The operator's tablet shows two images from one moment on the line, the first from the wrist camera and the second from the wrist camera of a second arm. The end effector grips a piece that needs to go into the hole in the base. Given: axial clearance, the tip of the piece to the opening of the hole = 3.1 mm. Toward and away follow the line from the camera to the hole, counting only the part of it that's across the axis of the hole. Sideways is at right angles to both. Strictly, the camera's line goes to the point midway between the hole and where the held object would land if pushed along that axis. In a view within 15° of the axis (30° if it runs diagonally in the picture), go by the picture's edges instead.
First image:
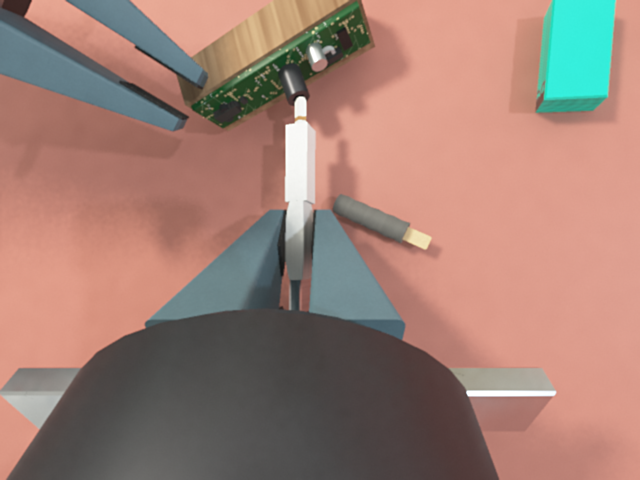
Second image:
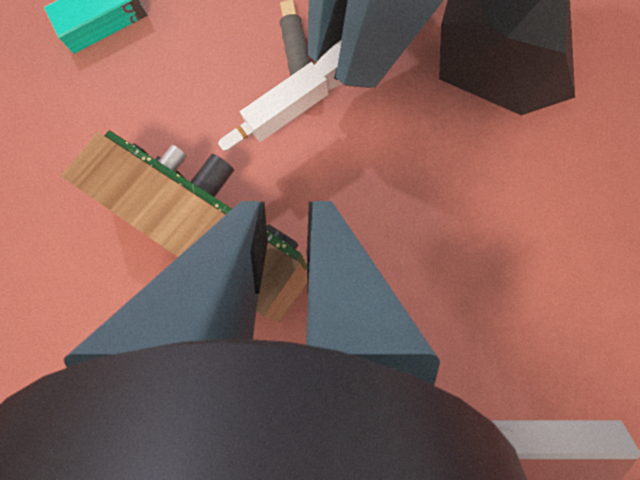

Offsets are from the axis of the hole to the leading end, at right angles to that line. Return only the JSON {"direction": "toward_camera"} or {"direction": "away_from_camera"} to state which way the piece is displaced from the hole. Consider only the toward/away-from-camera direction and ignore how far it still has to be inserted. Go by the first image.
{"direction": "toward_camera"}

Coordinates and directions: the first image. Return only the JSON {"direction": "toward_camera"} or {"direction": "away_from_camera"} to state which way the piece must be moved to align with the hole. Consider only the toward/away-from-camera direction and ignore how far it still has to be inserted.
{"direction": "away_from_camera"}

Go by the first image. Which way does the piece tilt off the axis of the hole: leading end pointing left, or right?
Right

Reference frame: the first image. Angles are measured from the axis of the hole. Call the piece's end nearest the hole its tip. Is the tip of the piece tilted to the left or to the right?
The tip is tilted to the right.

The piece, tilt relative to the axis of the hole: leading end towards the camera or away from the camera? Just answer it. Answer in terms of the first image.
Towards
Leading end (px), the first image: (301, 98)
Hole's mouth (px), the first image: (298, 98)
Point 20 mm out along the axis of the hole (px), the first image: (314, 142)
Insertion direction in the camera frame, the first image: [-0.32, -0.93, 0.17]
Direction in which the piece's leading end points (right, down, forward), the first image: [0.00, -1.00, 0.07]
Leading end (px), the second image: (221, 147)
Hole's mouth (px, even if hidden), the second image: (223, 162)
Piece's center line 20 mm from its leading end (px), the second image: (270, 113)
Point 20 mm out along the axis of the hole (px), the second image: (257, 116)
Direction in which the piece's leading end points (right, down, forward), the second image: [-0.80, 0.59, -0.09]
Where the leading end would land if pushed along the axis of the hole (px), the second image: (215, 154)
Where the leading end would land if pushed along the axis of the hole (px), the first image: (298, 91)

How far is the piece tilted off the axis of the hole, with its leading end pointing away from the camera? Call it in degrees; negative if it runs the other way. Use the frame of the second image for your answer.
10
